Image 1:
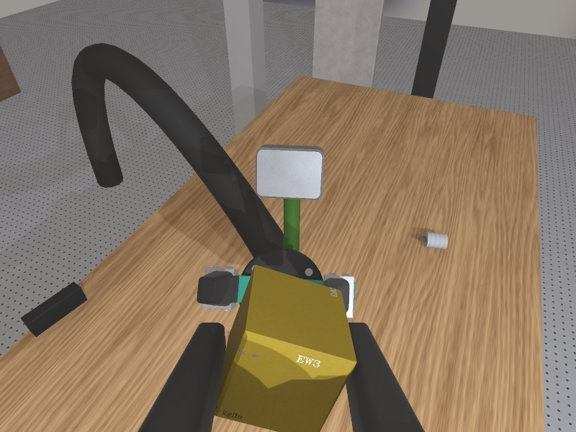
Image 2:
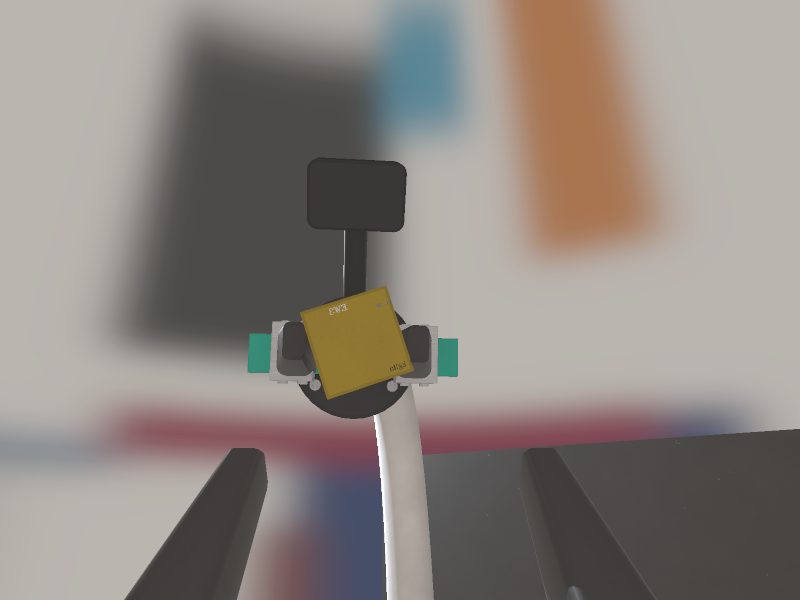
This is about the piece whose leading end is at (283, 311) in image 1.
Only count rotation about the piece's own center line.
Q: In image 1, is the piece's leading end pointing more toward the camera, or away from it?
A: away

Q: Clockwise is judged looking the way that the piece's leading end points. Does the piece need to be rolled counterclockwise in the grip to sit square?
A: yes

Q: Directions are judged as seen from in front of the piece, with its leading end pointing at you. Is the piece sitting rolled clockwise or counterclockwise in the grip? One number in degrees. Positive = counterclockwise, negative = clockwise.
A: 20

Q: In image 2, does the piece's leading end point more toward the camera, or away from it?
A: toward

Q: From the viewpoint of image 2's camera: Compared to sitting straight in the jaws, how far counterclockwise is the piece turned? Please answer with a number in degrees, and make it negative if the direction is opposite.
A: 20
